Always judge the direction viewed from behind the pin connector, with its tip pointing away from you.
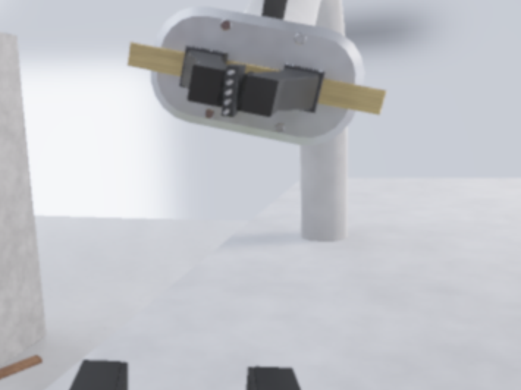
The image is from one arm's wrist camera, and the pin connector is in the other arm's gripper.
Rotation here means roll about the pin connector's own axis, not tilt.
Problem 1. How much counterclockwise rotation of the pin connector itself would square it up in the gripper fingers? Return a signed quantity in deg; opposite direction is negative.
+5

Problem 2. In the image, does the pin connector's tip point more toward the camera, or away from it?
toward
